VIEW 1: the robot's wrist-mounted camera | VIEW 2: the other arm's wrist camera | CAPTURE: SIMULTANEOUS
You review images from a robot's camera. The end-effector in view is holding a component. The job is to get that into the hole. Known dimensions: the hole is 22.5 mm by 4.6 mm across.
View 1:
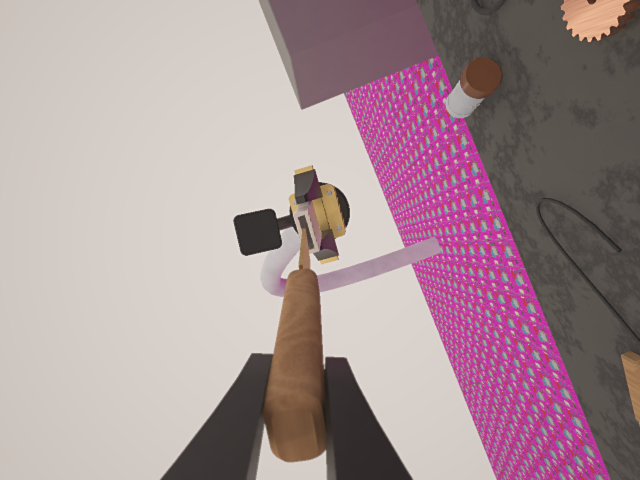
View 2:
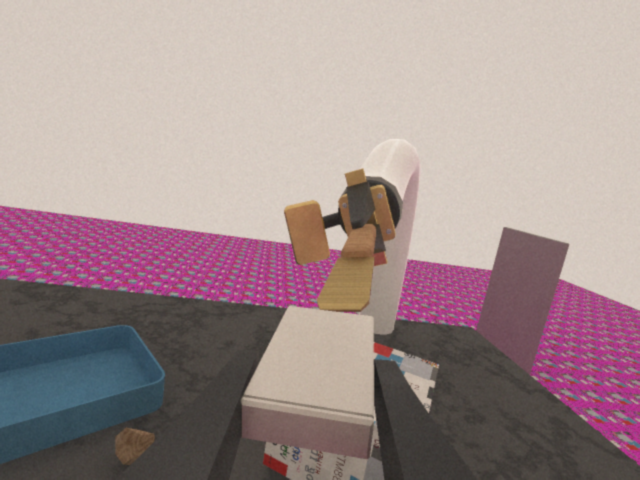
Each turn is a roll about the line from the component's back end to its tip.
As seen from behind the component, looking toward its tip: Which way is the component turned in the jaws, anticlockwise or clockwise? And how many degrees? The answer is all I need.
anticlockwise, 12 degrees
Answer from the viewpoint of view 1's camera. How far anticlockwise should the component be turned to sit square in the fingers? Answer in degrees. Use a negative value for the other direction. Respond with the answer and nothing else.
-12
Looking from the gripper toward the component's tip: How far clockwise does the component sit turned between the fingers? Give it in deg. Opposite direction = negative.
-12
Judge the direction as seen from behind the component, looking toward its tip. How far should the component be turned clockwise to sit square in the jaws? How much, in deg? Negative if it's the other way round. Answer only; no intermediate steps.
12
